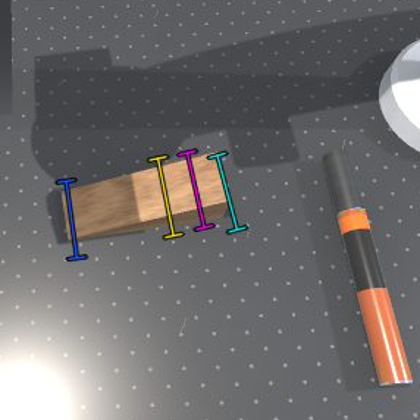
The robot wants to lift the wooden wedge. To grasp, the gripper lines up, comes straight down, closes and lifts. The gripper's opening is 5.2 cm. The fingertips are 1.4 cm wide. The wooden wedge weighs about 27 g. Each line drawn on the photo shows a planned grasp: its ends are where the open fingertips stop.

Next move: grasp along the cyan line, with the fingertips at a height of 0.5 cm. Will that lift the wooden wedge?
Yes.
